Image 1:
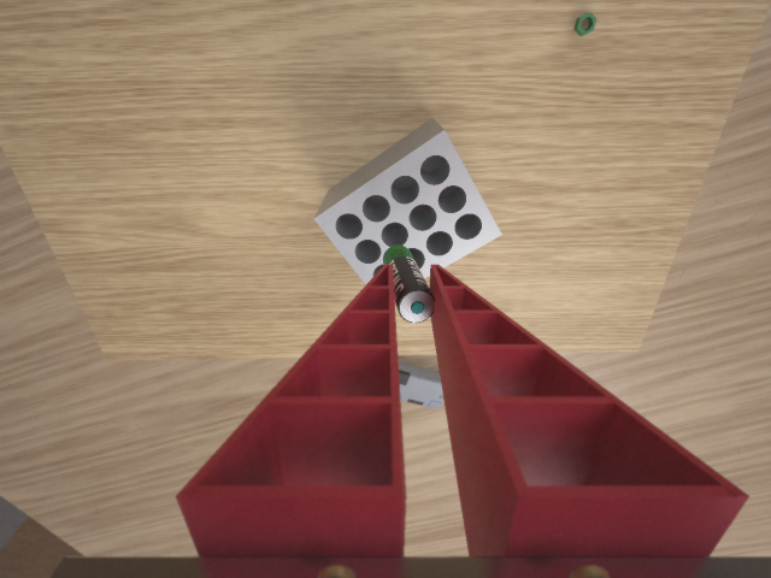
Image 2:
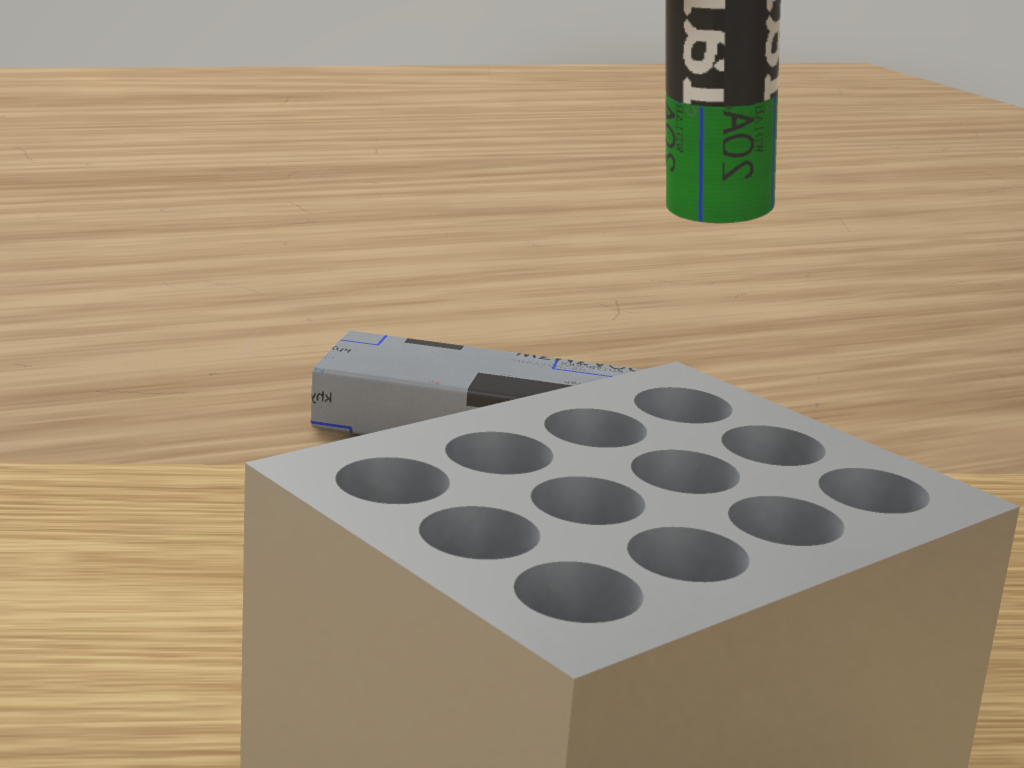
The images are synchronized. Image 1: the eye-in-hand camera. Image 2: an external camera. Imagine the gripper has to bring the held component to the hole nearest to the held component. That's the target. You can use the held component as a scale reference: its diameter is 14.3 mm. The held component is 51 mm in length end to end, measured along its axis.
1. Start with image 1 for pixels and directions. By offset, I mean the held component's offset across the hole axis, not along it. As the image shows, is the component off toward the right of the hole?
Yes

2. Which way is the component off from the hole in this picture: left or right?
right

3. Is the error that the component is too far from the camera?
No

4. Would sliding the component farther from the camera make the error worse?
No

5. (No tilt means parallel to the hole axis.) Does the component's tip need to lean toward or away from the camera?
It needs to lean toward the camera.

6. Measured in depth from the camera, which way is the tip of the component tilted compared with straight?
Away from the camera

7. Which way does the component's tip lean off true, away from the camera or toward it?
Away

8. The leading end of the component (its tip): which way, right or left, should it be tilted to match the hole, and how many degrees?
Right, 7.2°

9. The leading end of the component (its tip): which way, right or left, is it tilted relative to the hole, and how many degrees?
Left, 7.2°
